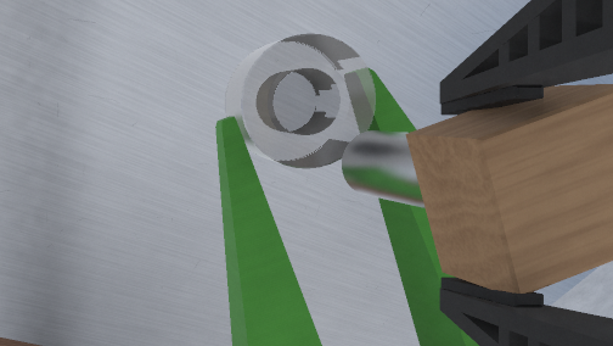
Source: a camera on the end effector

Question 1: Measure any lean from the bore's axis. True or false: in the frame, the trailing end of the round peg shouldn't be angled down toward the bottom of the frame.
False

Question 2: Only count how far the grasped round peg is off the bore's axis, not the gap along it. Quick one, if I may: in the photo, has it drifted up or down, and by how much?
Down, 11.6 mm

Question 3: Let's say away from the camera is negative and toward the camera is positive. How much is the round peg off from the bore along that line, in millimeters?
-15.3 mm

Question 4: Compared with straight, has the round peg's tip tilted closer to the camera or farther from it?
Closer to the camera.

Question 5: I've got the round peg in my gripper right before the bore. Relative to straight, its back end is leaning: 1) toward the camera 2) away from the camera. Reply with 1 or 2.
2

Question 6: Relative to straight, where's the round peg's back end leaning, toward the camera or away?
It's leaning away from the camera.
